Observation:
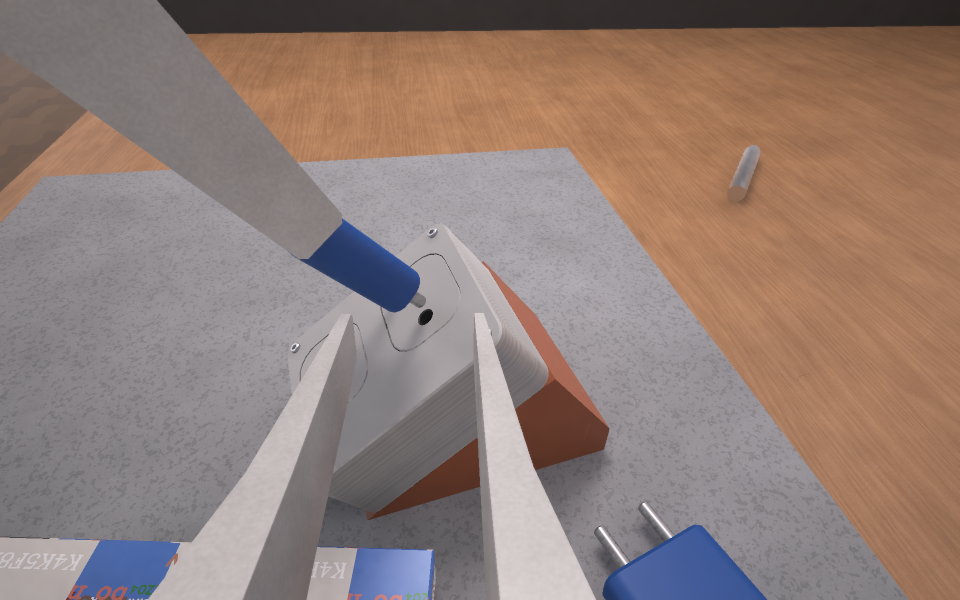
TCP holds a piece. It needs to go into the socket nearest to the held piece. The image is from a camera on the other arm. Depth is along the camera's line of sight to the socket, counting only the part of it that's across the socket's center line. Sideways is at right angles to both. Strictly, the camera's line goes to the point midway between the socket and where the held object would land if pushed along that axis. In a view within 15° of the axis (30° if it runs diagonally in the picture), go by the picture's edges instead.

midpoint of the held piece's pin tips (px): (404, 289)
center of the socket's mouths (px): (418, 300)
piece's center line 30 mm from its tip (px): (346, 251)
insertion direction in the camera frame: [0.54, 0.51, 0.67]
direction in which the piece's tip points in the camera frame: [0.46, 0.36, 0.81]
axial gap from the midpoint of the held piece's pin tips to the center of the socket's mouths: 6.6 mm
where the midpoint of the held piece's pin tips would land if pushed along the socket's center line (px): (416, 299)
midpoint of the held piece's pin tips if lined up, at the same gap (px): (406, 290)
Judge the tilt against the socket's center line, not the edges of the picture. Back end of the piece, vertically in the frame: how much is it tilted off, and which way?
4.3°, down
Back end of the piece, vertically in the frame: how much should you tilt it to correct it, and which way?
4.3°, up
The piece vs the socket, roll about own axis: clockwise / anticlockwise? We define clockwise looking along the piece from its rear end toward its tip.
anticlockwise
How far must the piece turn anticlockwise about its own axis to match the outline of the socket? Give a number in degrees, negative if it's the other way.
-19.0
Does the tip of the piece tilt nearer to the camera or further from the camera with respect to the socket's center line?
further
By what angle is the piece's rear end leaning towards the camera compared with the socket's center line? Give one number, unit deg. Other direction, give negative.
11.9
